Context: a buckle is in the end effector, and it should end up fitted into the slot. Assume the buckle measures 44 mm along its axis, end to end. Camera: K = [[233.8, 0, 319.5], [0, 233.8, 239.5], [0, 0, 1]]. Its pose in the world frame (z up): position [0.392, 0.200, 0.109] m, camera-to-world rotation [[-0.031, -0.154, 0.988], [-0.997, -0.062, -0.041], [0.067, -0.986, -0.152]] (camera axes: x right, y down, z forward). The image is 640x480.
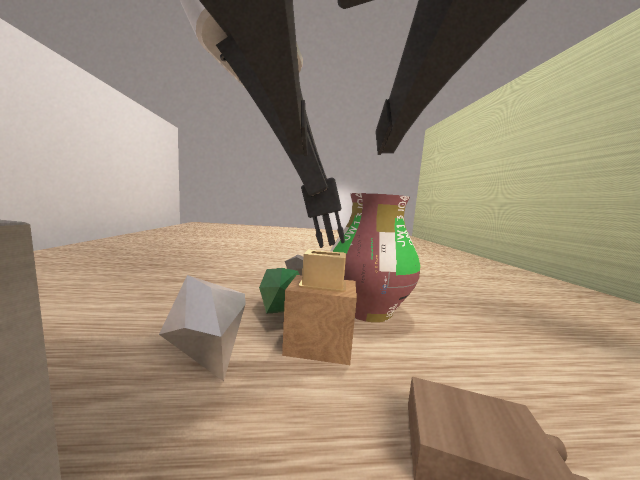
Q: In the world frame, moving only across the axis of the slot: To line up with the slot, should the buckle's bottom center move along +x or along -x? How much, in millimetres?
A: Can't tell exactly from this view: somewhere between 4.0 mm -x and 10.0 mm +x. I'd look again from closer, or from another side.

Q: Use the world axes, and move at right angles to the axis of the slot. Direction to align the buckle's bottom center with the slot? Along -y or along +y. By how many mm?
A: +y, 4.0 mm

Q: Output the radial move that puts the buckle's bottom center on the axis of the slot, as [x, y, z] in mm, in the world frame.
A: [6.0, 4.0, 0.0]

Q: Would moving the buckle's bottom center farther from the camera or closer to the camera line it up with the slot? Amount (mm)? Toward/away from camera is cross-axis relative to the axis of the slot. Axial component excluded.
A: Hard to tell from this view: somewhere between 1.0 mm closer and 14.0 mm farther. I'd look again from closer, or from another side.

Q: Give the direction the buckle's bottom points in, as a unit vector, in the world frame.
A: [-0.03, -0.30, -0.95]

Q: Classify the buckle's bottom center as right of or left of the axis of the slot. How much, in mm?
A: right, 4.5 mm

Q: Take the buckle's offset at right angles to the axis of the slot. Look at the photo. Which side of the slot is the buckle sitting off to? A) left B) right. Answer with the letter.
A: B

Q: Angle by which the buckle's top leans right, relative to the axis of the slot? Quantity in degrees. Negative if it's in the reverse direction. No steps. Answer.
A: -17

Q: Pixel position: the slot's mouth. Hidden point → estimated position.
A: [325, 253]

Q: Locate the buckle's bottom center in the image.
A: [332, 244]

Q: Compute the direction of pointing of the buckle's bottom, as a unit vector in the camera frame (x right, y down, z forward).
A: [0.23, 0.96, 0.13]

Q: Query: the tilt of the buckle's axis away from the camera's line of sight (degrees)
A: 81°

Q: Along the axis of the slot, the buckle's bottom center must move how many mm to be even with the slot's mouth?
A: 7.7 mm

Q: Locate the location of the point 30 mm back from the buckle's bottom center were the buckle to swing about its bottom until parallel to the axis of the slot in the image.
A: [335, 201]

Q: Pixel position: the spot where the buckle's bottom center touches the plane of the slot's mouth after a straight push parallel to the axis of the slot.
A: [331, 255]
